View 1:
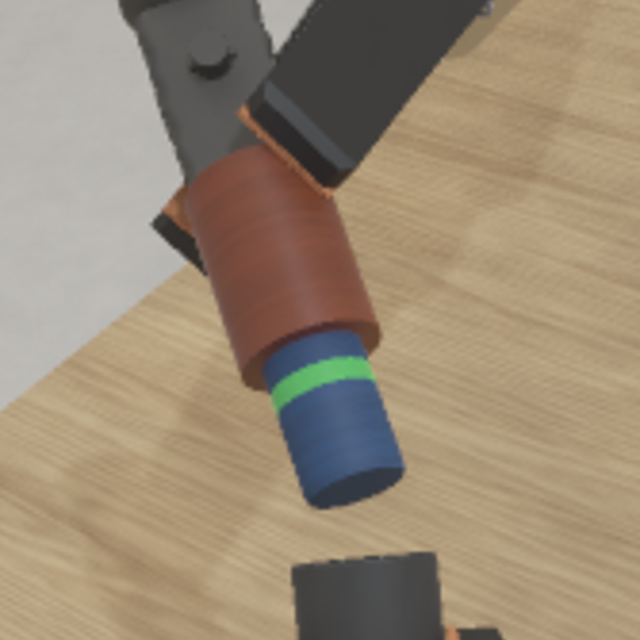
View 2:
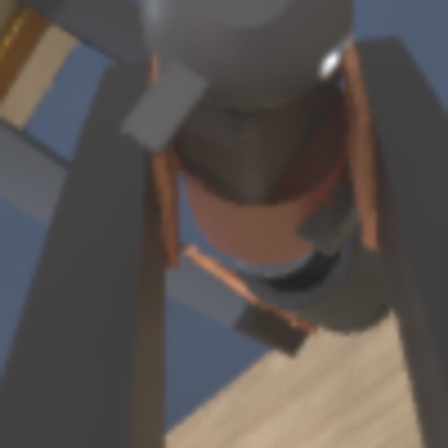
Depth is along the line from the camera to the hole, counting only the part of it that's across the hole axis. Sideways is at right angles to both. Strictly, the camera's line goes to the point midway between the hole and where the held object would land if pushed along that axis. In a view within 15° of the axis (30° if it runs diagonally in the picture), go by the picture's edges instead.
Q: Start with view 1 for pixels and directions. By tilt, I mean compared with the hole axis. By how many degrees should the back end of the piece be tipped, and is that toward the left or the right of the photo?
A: 13°, toward the right.
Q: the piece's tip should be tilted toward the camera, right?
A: no
